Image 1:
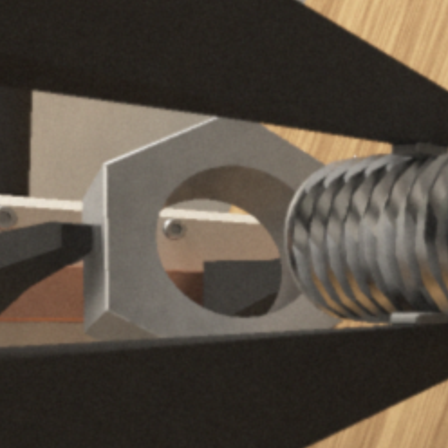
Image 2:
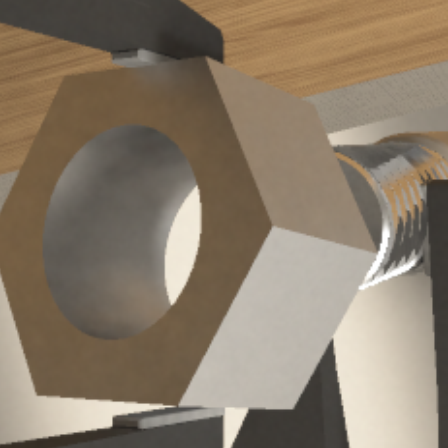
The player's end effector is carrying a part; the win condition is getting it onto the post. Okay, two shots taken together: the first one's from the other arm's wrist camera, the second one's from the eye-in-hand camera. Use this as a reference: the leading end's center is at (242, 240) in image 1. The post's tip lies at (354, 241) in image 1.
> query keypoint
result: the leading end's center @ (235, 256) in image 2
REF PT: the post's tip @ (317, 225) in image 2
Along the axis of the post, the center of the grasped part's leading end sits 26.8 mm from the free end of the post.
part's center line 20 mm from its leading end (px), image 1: (209, 267)
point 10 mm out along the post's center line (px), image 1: (313, 243)
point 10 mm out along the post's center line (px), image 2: (287, 231)
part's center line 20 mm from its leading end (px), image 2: (120, 232)
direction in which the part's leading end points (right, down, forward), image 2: [0.50, 0.10, 0.86]
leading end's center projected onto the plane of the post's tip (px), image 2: (322, 236)
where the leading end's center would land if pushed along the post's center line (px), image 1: (344, 235)
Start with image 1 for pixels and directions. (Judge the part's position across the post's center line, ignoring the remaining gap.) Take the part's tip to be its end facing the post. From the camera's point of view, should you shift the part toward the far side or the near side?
The far side
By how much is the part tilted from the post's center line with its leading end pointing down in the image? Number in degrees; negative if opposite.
-13
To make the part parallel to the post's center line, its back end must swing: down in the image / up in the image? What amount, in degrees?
up, 13°
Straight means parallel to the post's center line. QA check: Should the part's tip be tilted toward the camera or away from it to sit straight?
The tip should be tilted 14° away from the camera.
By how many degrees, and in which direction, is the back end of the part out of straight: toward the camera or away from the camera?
14°, away from the camera
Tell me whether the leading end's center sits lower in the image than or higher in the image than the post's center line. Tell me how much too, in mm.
higher, 1 mm
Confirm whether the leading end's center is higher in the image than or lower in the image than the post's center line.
higher
